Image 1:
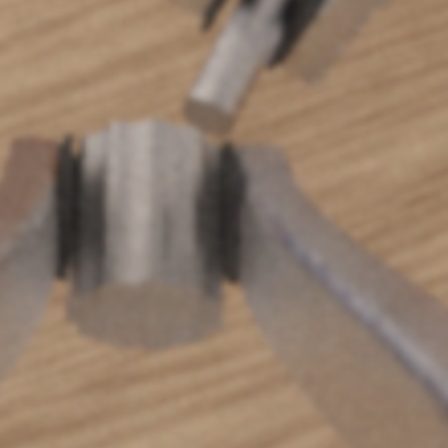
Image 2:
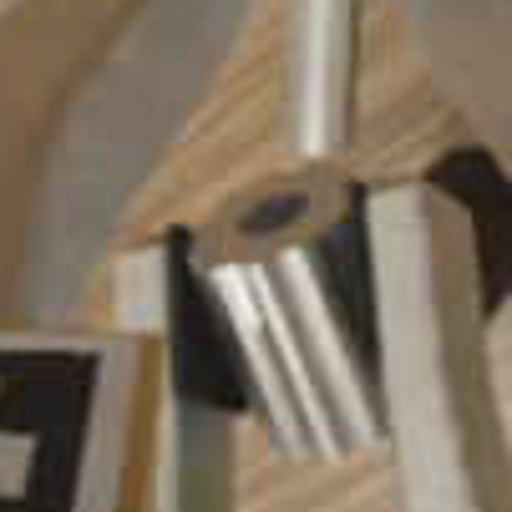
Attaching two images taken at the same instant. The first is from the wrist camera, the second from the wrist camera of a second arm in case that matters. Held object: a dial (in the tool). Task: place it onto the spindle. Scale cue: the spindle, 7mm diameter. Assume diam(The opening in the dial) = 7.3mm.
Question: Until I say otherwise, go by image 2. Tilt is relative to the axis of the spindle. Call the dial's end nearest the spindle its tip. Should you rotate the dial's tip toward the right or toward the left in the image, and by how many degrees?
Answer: Toward the right, 23°

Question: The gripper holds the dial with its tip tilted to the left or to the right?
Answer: The tip is tilted to the left.

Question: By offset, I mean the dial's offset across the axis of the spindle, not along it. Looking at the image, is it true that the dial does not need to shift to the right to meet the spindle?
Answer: No

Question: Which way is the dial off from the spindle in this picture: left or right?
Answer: left

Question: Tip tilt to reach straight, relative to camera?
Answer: 3° toward the camera.

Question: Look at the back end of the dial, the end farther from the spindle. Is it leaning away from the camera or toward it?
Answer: Toward it

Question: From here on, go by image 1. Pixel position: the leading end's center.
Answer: x=148, y=159

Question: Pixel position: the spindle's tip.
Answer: x=207, y=118

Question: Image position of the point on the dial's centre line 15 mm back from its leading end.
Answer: x=146, y=273

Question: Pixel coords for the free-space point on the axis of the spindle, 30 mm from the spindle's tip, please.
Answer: x=103, y=317

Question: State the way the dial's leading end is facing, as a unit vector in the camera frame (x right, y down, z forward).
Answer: [0.00, -0.79, 0.62]

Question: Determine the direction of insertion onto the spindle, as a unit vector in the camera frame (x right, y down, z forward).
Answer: [0.40, -0.68, 0.62]

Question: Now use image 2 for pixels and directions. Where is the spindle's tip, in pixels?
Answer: x=318, y=136

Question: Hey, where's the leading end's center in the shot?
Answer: x=274, y=213

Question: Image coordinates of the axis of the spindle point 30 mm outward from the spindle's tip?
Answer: x=306, y=424

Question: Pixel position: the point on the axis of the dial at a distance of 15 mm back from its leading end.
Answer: x=331, y=351

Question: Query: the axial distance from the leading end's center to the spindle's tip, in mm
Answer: 9

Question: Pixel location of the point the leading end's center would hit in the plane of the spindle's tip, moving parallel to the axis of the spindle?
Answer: x=277, y=129

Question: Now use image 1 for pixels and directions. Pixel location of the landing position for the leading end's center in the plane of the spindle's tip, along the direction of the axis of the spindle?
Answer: x=177, y=107
